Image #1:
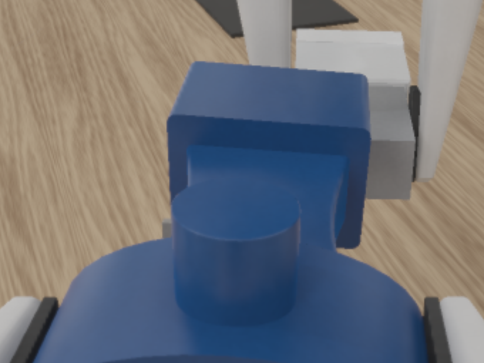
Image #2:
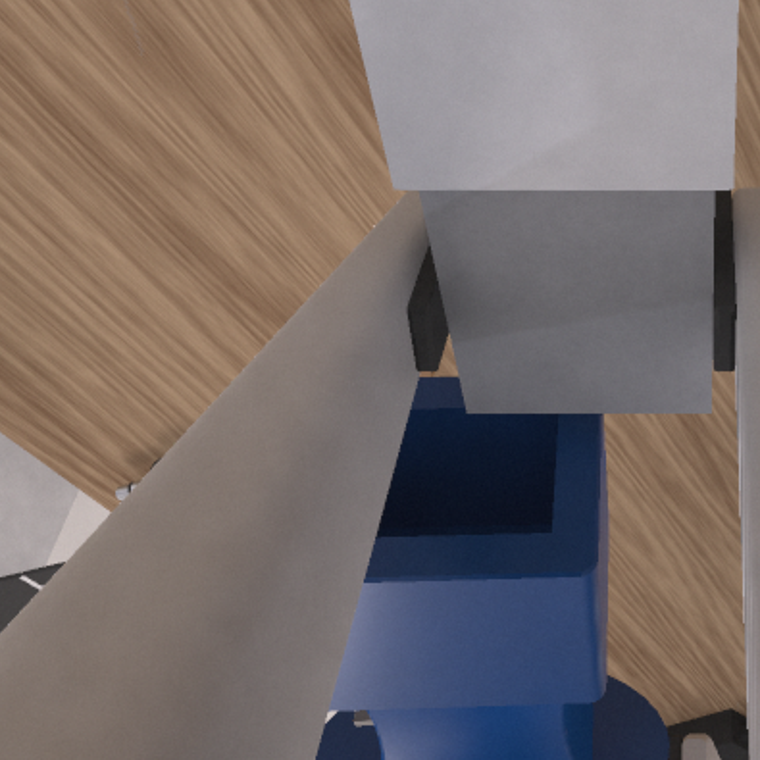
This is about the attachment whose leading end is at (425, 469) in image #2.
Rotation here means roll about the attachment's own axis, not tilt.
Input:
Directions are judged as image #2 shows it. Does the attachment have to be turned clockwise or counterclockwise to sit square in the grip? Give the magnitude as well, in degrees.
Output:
Clockwise, 4°
